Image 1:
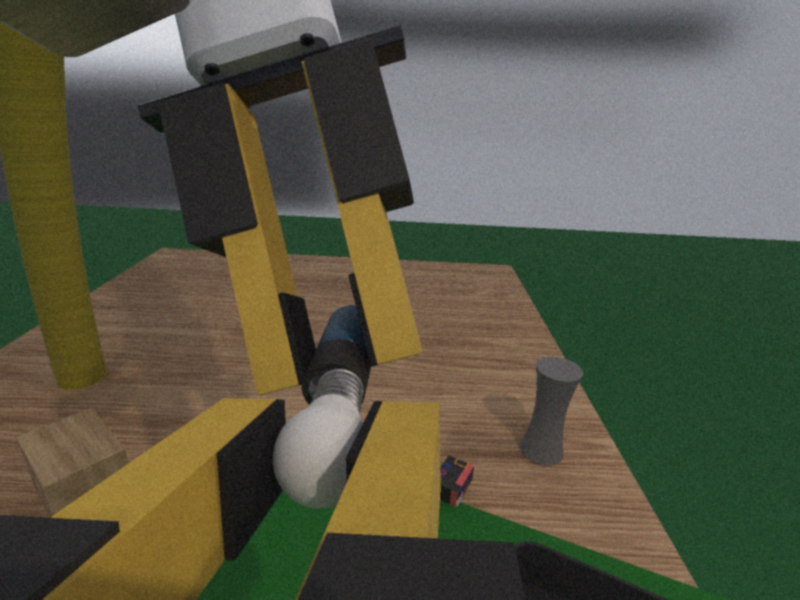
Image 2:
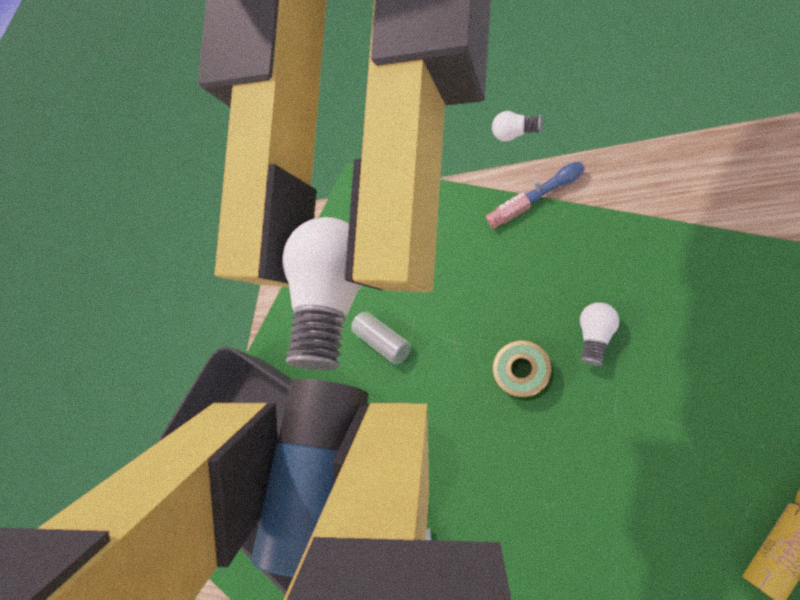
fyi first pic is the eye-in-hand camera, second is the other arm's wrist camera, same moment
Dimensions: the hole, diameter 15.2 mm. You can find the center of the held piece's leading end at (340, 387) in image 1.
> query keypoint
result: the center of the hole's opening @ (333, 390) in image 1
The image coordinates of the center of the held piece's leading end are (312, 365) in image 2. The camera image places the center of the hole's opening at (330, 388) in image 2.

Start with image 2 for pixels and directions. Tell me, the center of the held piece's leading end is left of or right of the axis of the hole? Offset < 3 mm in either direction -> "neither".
Left

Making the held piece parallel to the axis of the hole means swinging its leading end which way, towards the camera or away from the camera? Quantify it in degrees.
Towards, 1°

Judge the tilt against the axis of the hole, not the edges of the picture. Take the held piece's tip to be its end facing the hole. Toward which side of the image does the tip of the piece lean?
Right

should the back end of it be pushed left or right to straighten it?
right

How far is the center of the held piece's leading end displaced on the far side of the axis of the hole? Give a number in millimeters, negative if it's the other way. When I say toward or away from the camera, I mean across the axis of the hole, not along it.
-2

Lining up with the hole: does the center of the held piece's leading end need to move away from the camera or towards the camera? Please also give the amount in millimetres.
Away, 2 mm
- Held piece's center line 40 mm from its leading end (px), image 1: (314, 489)
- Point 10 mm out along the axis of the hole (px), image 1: (326, 411)
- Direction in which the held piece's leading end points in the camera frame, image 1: [0.02, -0.38, 0.93]
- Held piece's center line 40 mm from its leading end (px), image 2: (332, 225)
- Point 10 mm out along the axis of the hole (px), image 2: (337, 350)
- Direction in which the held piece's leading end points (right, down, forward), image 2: [-0.08, 0.94, -0.33]
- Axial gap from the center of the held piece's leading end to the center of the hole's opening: 5 mm
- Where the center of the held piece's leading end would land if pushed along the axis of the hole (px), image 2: (308, 383)
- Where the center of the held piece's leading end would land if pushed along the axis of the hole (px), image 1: (343, 378)

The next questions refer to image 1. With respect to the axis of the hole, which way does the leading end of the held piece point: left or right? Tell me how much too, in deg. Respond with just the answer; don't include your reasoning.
Left, 1°

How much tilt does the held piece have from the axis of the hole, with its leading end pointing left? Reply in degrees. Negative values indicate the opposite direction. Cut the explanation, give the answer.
+1
